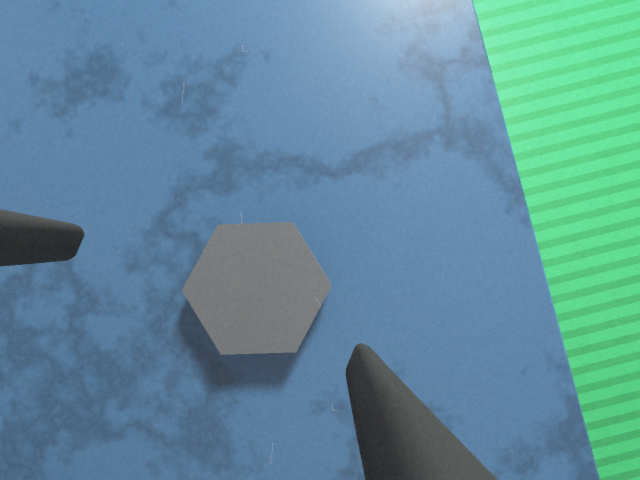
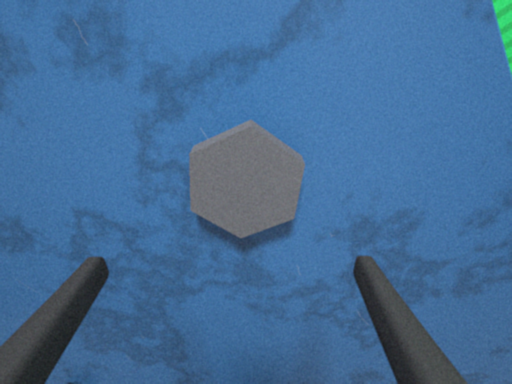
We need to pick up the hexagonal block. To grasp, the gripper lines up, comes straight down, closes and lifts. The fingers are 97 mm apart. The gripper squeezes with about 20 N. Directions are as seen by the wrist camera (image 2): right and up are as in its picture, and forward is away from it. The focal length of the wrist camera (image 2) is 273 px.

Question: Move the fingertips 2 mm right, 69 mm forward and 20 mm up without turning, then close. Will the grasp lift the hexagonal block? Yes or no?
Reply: Yes

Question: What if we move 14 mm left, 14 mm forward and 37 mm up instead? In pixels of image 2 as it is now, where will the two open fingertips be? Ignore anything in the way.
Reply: (93, 173) and (312, 172)

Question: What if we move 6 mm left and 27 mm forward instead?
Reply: (125, 250) and (323, 249)

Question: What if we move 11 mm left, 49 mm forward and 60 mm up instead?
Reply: (134, 137) and (303, 136)
